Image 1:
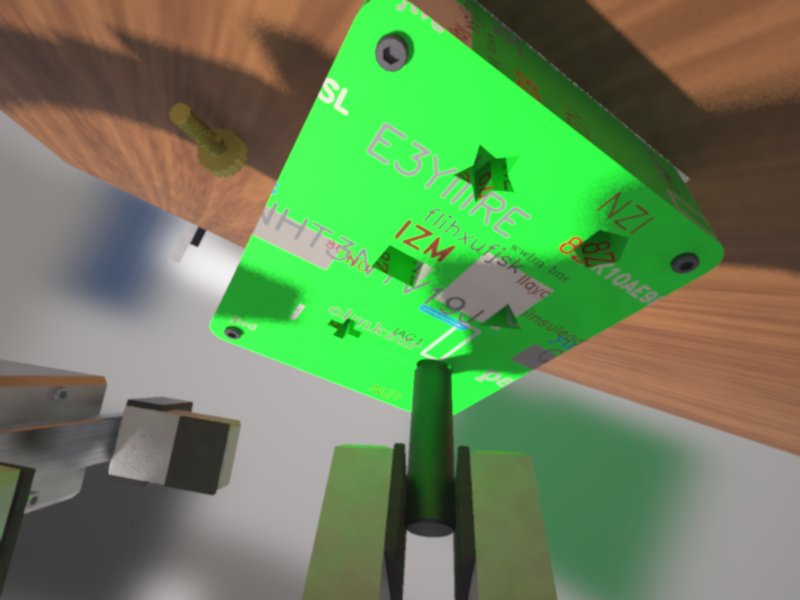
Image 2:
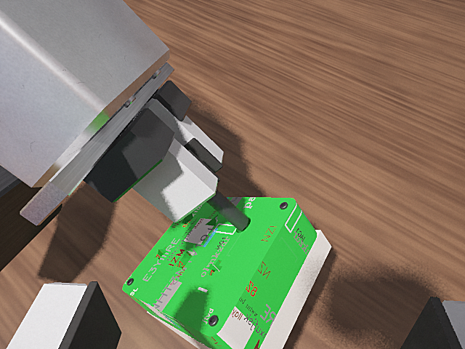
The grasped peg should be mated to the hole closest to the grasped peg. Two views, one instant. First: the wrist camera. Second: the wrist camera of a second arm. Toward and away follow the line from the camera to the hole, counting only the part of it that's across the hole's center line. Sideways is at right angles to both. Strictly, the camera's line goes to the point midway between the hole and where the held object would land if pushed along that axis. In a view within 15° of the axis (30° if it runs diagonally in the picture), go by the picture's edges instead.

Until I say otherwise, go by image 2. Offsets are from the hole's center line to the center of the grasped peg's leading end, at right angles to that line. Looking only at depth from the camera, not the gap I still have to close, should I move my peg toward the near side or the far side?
Toward the far side.
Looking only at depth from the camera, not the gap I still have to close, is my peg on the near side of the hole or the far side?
It's on the near side.
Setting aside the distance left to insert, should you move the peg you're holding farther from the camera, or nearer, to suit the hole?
Farther
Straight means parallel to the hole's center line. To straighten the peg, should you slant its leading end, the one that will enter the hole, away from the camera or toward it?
away
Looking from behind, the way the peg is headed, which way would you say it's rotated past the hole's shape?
Counterclockwise.
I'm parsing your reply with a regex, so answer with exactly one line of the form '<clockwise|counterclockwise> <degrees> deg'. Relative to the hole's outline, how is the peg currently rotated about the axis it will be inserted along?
counterclockwise 35 deg
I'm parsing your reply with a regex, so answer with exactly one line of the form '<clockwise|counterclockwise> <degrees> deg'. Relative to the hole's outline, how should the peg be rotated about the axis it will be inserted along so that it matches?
clockwise 35 deg
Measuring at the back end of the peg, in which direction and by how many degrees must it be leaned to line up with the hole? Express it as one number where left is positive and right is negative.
-8°
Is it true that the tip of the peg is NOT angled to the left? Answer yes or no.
yes
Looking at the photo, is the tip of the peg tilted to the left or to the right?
To the right.
